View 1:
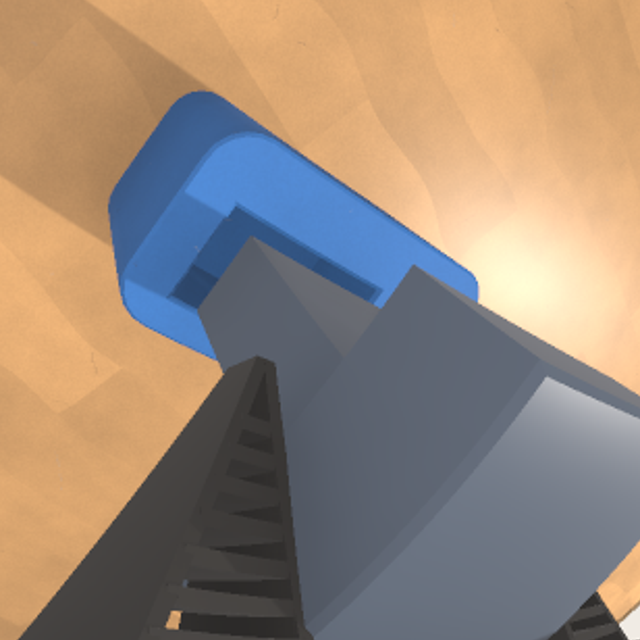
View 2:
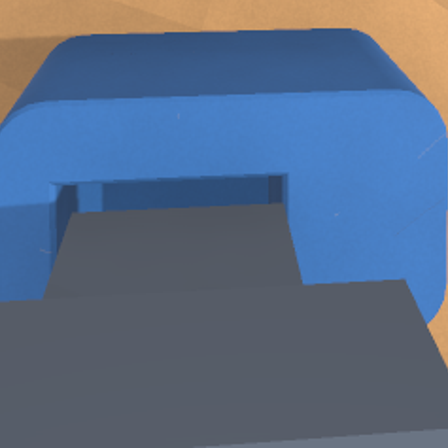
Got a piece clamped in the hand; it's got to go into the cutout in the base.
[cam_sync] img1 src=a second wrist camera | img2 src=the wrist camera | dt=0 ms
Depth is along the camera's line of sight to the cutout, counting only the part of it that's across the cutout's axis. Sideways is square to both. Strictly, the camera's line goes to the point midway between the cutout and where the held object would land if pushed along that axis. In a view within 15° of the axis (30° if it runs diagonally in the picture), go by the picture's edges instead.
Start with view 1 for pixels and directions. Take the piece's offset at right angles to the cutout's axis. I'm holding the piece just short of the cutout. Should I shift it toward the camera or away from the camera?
I should shift it toward the camera.
